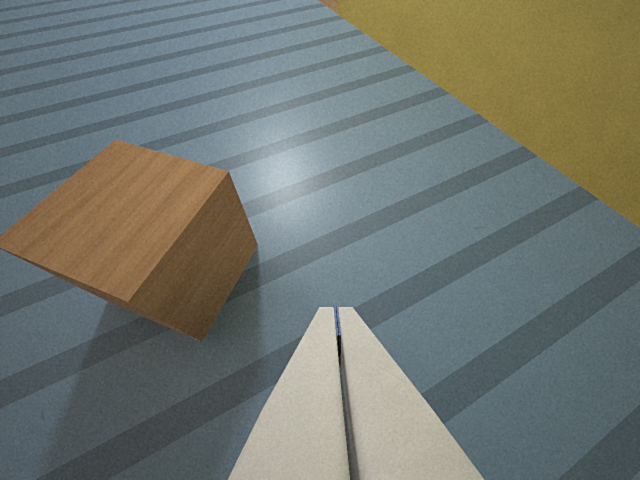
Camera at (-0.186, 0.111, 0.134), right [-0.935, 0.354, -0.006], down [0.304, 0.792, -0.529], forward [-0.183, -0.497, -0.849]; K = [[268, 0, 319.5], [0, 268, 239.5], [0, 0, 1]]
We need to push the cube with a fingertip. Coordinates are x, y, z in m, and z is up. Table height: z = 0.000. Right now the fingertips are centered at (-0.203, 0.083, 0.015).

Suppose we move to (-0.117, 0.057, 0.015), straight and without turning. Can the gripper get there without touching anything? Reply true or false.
false

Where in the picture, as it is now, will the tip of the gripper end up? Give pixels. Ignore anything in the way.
(126, 333)

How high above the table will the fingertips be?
0.015 m

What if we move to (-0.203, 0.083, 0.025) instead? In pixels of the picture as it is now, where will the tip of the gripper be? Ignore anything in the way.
(336, 311)

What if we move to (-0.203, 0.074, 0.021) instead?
(328, 296)
